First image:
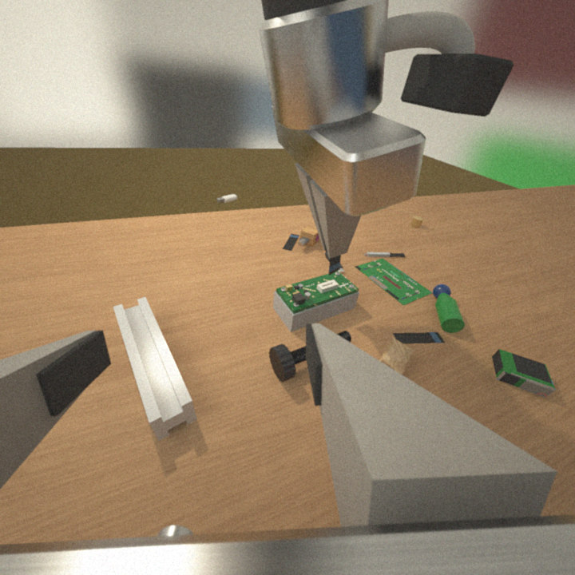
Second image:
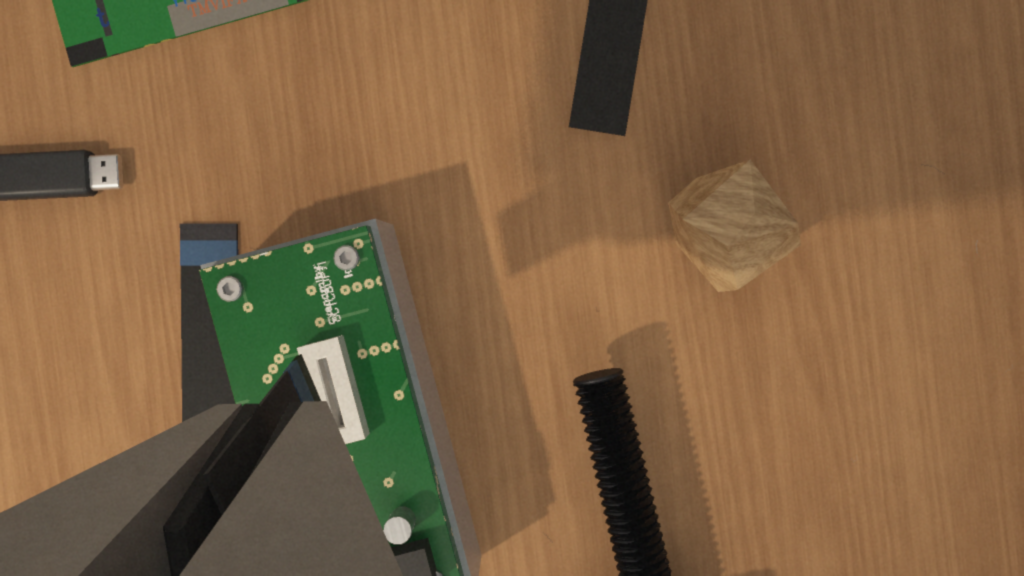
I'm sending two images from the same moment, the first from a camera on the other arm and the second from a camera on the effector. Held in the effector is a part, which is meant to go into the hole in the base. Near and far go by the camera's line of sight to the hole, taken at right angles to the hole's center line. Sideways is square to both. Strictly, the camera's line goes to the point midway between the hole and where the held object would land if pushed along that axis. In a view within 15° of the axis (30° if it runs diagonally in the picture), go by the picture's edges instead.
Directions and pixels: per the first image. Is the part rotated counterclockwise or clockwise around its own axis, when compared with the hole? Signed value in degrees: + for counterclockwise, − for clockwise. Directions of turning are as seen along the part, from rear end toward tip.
5
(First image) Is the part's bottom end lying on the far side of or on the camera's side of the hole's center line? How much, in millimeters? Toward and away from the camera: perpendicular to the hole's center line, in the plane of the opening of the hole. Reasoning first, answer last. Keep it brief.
The first image: tip at [334, 272], hole at [328, 284]
The second image: tip at [313, 389], hole at [330, 393]
Let g be the gap along the axis, d the offset away from the first image's camera, and s the offset to the right in the first image
s ≈ 3.2 mm
In the first image it looks 13.1 mm out along the axis: 0.8 g + 0.6 d = 13.1
In the second image it looks -2.4 mm across the axis (down is positive): -0.89 d - 0.46 s = -2.4
Solving: g = 15.6 mm, d = 1.0 mm
Final answer: far side, 1.0 mm
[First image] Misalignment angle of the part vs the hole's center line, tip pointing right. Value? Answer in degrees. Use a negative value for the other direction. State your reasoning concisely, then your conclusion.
Tip at [334, 272]
10 mm back along its center line: [334, 264]
If it were straight, that would be at [336, 263]
The difference has a component of 1.2 px left
At about 1.04 px/mm, that's 1.2 / 1.04 = 1.2 mm
Its rear end leans asin(1.2 / 10) = 7° that way, so its tip points right
Final answer: 7
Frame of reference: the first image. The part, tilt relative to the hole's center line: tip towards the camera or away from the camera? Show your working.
If it were straight, the part would be seen about 56° from end-on
It's seen about 48° from end-on
Its rear end leans 56 - 48 = 8° towards the camera, so its tip points away from the camera
Final answer: away
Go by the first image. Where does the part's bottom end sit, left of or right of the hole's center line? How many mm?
right, 3.2 mm
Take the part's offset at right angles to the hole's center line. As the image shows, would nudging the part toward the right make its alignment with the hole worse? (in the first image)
Yes
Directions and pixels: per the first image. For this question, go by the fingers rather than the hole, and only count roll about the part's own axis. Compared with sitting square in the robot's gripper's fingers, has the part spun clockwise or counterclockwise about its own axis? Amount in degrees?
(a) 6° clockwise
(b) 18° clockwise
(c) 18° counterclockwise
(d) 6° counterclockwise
c
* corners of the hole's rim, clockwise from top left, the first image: [321, 285], [333, 282], [334, 283], [322, 286]
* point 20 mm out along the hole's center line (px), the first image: [331, 268]
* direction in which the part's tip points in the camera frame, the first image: [0.06, 0.71, 0.70]
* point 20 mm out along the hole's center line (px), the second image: [302, 411]
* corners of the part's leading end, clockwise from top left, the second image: [296, 355], [301, 353], [330, 422], [325, 424]
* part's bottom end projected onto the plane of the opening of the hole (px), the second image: [334, 377]
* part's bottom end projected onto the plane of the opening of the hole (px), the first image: [331, 284]
